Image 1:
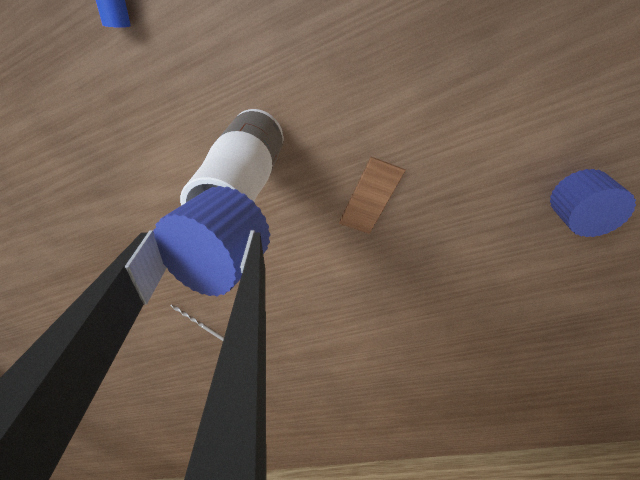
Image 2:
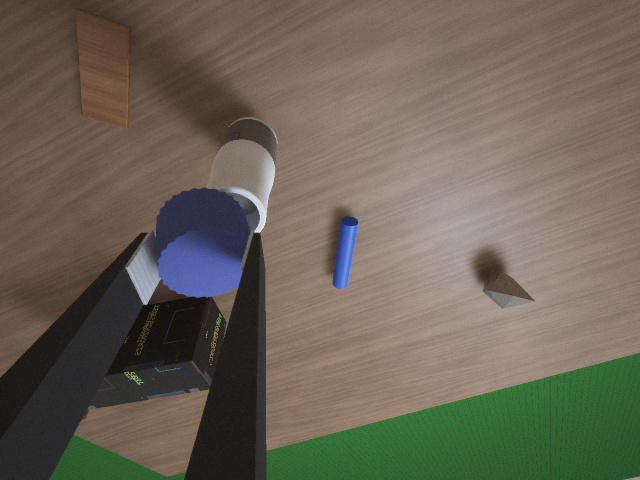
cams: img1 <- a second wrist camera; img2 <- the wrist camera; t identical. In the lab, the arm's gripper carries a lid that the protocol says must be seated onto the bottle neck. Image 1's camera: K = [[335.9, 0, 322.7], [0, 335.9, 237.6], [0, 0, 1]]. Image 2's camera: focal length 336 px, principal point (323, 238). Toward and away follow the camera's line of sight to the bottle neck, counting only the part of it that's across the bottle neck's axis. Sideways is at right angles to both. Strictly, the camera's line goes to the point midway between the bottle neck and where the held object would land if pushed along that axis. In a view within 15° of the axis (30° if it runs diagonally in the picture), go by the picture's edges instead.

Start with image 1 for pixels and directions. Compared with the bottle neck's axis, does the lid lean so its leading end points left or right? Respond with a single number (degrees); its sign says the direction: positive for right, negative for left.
+17.0
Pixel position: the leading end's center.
(233, 225)
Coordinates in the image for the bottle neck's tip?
(213, 208)
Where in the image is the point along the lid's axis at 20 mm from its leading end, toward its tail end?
(200, 252)
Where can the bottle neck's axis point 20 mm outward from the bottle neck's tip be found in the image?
(195, 237)
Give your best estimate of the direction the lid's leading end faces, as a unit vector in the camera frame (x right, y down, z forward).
[0.36, -0.50, 0.78]
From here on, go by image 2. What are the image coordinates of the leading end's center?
(202, 223)
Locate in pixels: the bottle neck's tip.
(232, 216)
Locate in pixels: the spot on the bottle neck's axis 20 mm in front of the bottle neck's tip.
(224, 246)
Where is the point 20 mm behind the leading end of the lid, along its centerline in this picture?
(209, 257)
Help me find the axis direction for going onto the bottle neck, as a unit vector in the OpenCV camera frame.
[-0.07, -0.61, 0.79]
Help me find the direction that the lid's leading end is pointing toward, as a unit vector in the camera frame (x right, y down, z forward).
[-0.36, -0.63, 0.69]
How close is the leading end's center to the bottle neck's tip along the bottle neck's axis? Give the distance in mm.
8.1 mm
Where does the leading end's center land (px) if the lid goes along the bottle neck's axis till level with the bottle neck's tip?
(207, 212)
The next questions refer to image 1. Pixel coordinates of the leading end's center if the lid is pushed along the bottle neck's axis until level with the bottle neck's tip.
(238, 213)
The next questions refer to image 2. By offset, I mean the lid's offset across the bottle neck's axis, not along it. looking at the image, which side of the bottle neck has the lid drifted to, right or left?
left
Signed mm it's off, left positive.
10.1 mm
